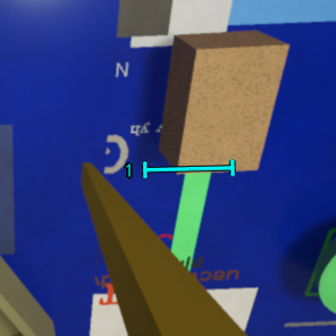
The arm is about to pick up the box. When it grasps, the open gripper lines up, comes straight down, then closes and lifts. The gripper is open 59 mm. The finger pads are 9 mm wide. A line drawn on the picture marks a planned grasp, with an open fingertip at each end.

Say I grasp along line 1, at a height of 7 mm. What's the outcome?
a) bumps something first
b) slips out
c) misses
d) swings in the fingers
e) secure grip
c
